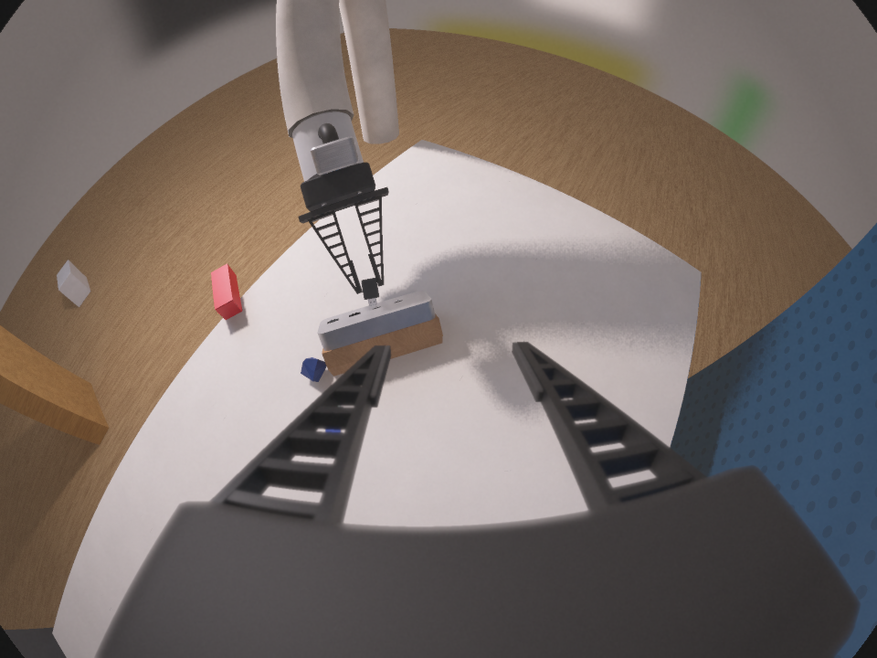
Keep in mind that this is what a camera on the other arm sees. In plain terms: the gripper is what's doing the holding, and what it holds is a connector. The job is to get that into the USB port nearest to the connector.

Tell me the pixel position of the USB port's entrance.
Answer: (376, 307)
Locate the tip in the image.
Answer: (372, 304)
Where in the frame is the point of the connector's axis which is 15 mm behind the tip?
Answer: (370, 290)
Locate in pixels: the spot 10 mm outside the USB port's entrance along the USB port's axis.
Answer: (373, 298)
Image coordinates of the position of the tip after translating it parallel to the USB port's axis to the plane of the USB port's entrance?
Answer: (374, 308)
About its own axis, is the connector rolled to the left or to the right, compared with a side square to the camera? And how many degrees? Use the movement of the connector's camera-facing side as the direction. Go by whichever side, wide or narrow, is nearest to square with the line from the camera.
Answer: Hard to tell from this view: somewhere between 37° left and 19° right. I'd look again from closer, or from another side.
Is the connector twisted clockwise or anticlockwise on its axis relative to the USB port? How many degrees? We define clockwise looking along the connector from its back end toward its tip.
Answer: Hard to tell from this view: probably between 22° clockwise and 34° anticlockwise. I'd look again from closer, or from another side.
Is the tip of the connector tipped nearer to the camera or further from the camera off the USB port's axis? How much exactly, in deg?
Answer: Unclear from this view: probably between 24° nearer and 5° further. A closer look or another angle would help.
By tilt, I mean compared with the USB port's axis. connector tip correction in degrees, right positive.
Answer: 6
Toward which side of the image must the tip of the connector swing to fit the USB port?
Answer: Right
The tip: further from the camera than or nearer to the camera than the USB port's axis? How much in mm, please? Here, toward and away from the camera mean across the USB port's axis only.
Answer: Hard to tell from this view: somewhere between 12.0 mm nearer and 4.0 mm further. I'd look again from closer, or from another side.
